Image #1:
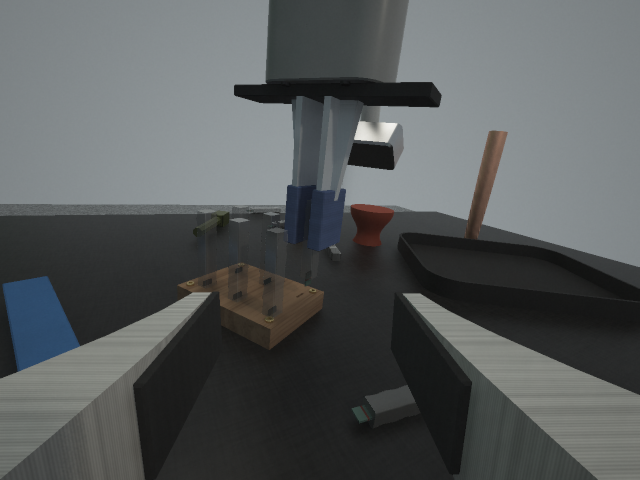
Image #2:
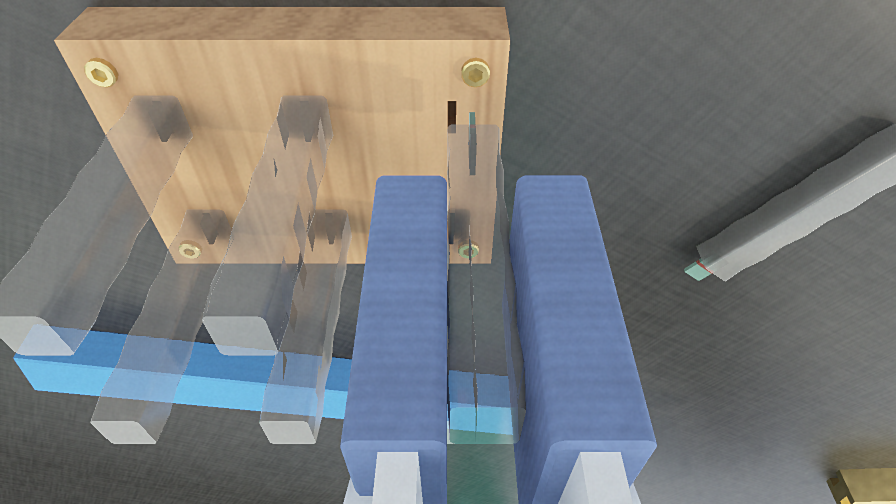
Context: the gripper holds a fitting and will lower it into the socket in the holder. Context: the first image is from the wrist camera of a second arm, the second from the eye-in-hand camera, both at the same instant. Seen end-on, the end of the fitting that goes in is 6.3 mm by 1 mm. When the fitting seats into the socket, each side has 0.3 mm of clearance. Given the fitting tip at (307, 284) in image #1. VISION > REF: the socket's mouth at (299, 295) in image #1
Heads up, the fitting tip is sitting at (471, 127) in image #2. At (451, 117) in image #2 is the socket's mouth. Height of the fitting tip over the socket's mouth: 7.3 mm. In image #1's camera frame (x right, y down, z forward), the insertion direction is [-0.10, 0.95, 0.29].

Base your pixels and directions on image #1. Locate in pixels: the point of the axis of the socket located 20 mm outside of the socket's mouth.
(302, 266)

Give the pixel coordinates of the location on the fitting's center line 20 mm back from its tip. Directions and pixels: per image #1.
(310, 255)

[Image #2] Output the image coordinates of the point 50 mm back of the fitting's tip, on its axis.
(484, 393)

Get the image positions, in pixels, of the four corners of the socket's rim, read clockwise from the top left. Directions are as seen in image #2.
(447, 101), (456, 101), (456, 133), (447, 133)

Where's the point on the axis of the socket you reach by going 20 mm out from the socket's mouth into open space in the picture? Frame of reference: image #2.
(452, 189)

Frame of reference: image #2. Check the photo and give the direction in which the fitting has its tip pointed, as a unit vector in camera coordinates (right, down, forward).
[0.00, -0.74, 0.68]

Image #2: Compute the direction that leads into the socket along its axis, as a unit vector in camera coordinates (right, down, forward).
[0.00, -0.74, 0.68]

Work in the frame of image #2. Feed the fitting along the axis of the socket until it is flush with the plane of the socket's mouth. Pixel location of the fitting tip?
(470, 103)

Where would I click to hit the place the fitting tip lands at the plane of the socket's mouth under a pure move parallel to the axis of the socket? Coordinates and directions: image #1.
(306, 295)

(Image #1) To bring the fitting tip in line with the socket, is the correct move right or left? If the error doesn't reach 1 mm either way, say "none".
left

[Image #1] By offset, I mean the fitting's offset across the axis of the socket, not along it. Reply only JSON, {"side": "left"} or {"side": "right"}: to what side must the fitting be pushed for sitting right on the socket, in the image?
{"side": "left"}

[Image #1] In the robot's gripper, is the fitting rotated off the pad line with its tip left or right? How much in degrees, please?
0°

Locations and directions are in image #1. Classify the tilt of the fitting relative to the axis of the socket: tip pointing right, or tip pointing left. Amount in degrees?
0°

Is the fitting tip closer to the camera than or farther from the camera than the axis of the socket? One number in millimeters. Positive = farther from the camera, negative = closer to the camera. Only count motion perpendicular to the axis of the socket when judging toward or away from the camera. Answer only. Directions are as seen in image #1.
0.9

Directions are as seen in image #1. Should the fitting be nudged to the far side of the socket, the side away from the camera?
No
